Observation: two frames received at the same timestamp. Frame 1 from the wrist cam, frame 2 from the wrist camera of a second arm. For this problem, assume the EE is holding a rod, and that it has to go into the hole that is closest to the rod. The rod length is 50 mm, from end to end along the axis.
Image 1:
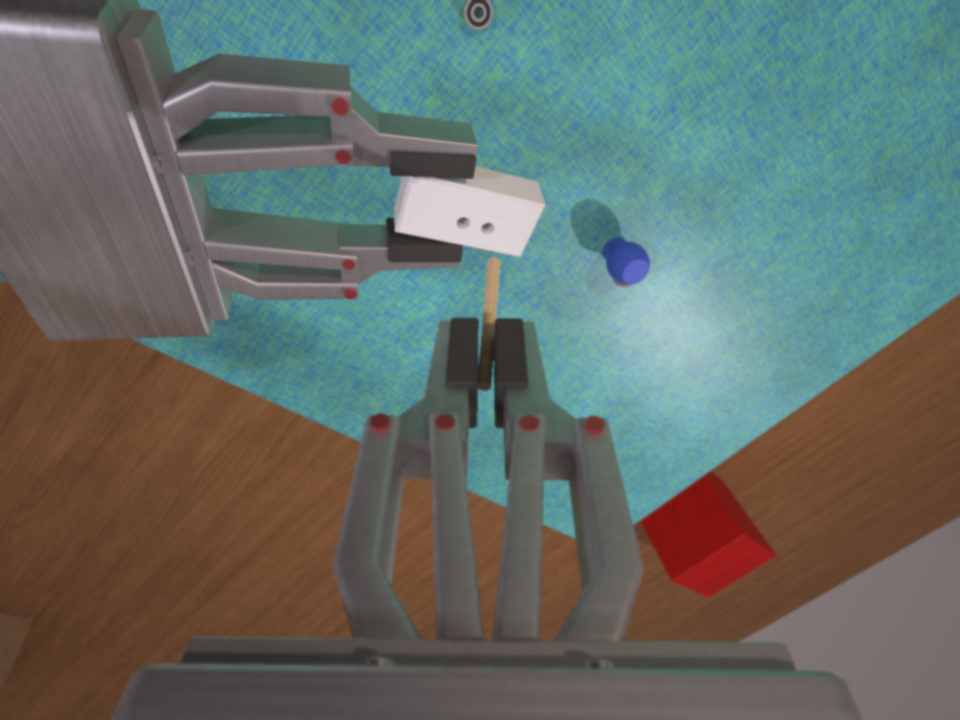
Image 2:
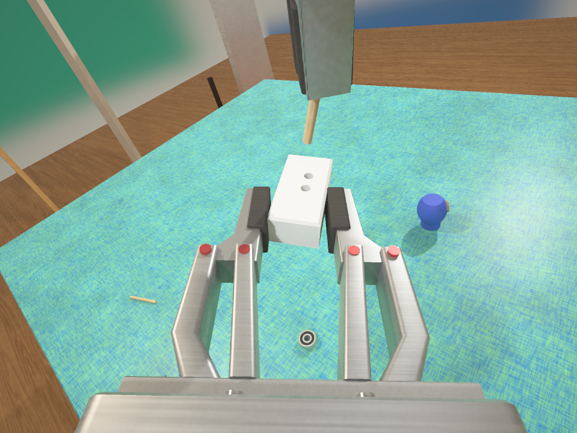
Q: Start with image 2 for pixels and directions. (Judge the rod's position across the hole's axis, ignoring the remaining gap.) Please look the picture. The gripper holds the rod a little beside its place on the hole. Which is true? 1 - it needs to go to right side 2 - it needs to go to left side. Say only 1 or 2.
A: 1
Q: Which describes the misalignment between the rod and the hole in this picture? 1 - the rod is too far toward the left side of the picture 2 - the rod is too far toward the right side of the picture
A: 1
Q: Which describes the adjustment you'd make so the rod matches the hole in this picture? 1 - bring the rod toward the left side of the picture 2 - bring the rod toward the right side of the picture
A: 2
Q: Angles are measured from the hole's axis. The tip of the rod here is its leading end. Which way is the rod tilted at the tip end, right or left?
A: Left
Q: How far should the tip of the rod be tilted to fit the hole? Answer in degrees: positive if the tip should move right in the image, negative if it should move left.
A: +6°
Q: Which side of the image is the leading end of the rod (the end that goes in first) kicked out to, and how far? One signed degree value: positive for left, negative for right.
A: 6°
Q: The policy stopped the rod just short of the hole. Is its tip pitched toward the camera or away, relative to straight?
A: Its tip is pitched away from the camera.
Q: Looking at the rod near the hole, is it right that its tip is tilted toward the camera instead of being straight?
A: No
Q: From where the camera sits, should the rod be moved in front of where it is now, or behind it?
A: behind
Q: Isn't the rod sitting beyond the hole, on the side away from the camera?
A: No
